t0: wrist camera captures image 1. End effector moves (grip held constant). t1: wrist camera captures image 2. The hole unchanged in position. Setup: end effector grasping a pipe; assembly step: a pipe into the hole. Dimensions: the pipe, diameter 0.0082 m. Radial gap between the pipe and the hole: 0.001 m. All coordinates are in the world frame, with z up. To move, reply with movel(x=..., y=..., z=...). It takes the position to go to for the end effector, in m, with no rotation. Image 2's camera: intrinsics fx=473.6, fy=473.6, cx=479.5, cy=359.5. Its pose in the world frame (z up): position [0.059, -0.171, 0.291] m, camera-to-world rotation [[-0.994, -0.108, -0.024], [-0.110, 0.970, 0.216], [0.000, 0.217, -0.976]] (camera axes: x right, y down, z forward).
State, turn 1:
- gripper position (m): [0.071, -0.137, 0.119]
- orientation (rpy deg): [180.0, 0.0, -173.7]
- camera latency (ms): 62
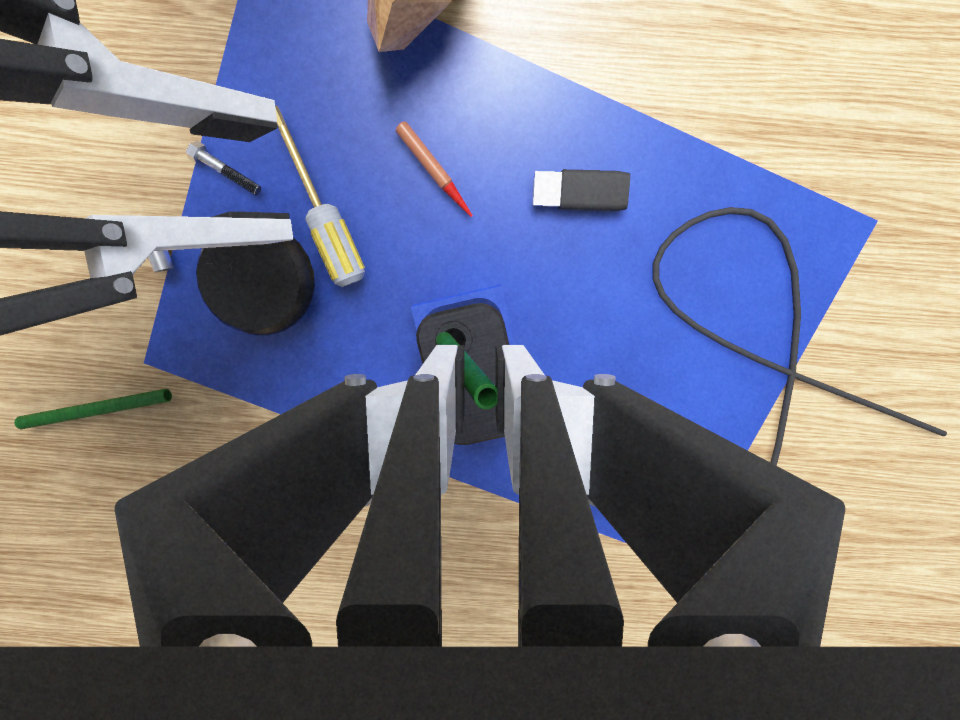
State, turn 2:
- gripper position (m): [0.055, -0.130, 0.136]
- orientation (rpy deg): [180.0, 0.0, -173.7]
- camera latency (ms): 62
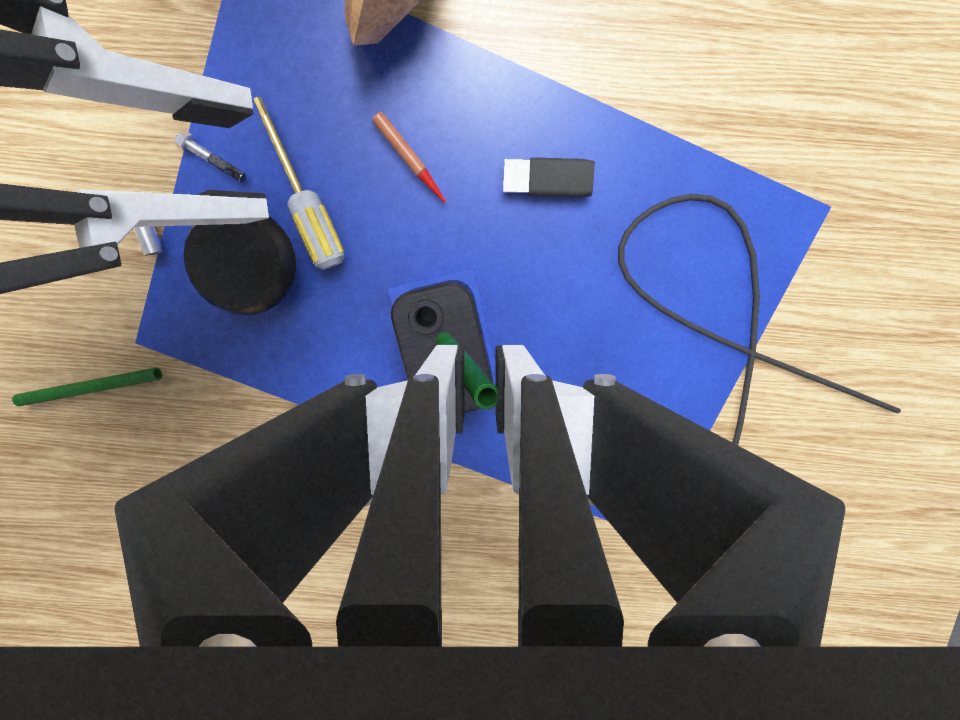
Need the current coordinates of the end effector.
[0.055, -0.130, 0.136]
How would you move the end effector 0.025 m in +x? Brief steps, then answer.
Now at [0.055, -0.130, 0.136]
Move by [0.025, 0.000, 0.000]
x: 0.055 + 0.025 = 0.080
y: -0.130 + 0.000 = -0.130
z: 0.136 + 0.000 = 0.136
Answer: movel(x=0.080, y=-0.130, z=0.136)
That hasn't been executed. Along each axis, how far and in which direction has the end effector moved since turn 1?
[-0.016, 0.007, 0.017]
